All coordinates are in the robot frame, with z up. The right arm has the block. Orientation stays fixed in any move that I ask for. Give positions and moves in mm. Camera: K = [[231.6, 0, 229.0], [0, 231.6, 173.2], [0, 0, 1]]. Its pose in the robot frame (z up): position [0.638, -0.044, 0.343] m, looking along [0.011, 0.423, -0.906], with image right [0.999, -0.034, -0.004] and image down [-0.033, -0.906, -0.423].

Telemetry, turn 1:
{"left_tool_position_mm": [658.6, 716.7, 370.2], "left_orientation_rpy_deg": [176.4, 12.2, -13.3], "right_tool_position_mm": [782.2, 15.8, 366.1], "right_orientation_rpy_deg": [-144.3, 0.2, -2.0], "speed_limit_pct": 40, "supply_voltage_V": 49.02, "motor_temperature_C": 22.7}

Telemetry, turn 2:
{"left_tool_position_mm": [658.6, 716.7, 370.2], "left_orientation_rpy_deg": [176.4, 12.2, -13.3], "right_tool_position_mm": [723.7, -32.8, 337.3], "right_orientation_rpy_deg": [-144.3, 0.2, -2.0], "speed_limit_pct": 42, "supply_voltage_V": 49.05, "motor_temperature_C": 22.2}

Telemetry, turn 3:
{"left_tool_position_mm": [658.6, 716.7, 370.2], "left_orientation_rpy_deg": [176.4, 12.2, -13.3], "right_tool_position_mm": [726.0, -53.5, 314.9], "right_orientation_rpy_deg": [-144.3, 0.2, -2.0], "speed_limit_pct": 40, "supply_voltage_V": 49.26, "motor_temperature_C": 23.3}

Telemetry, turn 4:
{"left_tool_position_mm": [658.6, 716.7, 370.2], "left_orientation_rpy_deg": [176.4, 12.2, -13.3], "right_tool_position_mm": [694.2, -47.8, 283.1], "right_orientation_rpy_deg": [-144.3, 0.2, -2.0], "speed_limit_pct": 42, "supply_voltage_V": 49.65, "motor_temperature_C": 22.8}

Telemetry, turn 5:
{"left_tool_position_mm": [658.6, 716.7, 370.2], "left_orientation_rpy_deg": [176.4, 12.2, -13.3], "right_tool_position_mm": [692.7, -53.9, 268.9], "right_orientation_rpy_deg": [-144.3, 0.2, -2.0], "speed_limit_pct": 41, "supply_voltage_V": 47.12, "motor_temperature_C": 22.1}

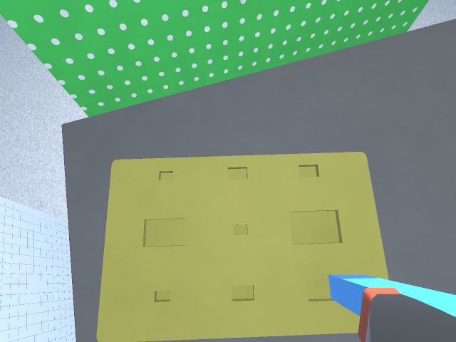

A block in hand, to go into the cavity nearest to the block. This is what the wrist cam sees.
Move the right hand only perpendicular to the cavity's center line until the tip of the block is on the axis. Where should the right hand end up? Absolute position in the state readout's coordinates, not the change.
[694.1, -64.4, 266.8]
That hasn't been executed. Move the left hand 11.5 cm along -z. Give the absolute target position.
[658.6, 716.7, 255.2]
